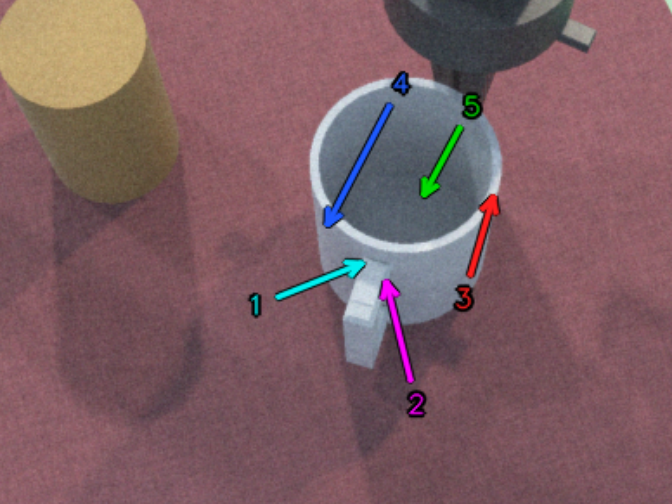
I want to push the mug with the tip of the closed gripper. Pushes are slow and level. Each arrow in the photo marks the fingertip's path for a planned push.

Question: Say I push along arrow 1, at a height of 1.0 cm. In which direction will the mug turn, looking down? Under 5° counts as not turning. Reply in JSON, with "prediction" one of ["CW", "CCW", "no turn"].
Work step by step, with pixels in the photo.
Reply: The push goes from (277, 297) to (361, 263).
In the photo, it goes mostly right.
The center of mass is at (399, 225). Projected to the push's height, it's at (398, 249).
The push's line passes through the center of mass.
Pushing right, through the center of mass, slides it with almost no turn.
Answer: {"prediction": "no turn"}
